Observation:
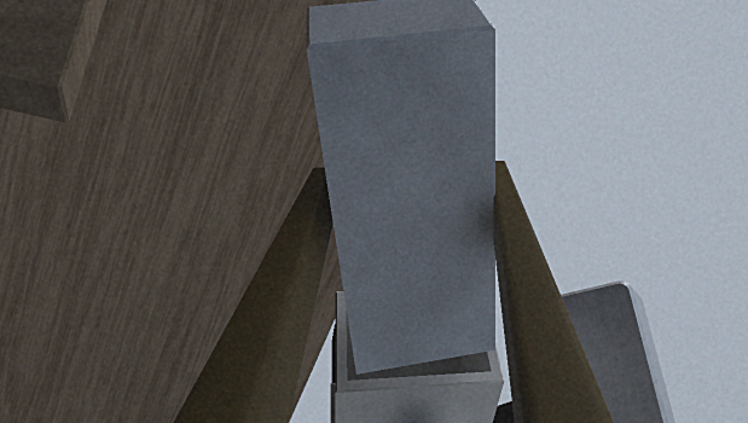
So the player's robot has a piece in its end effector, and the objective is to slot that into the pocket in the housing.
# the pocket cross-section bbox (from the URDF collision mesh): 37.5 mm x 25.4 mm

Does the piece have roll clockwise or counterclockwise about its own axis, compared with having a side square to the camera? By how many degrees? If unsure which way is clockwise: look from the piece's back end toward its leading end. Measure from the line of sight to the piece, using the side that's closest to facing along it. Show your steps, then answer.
Across its leading end, its midline runs from [356, 340] to [482, 319]
Square to the camera, that would run from [356, 336] to [483, 323]
So it's rolled about 5° counterclockwise
Answer: 5° counterclockwise

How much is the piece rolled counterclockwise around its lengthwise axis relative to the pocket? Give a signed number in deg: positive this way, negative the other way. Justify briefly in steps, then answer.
Across its leading end, its midline runs from [356, 340] to [482, 319]
Matched to the pocket, that would run from [356, 338] to [483, 321]
So it's rolled about 3° counterclockwise
Answer: 3

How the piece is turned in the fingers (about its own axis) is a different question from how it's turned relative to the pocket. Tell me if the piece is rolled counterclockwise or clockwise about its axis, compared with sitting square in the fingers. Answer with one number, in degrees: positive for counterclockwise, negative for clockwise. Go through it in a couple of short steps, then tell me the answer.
Across its leading end, its midline runs from [356, 340] to [482, 319]
Square in the fingers, that would run from [356, 332] to [484, 327]
So it's rolled about 10° counterclockwise
Answer: 10

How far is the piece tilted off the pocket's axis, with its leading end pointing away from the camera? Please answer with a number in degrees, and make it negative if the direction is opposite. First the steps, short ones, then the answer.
Leading end at [420, 330]
50 mm back along its center line: [407, 165]
If it were straight, that would be at [439, 186]
The difference has a component of 19.8 px farther from the camera
At about 3.12 px/mm, that's 19.8 / 3.12 = 6.3 mm
Its back end leans asin(6.3 / 50) = 7° that way, so its leading end points closer to the camera
Answer: -7

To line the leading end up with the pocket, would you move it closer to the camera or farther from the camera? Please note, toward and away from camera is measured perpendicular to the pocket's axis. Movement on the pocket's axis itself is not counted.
Farther

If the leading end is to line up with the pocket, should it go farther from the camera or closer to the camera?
Farther
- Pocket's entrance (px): [415, 333]
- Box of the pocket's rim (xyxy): [346, 293, 491, 380]
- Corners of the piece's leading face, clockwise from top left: [353, 311], [473, 292], [492, 350], [359, 373]
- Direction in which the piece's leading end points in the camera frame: [0.04, 0.87, 0.49]
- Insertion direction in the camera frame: [-0.10, 0.79, 0.60]
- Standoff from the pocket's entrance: 10.8 mm
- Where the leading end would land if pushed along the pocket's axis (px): [416, 354]
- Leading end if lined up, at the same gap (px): [419, 309]
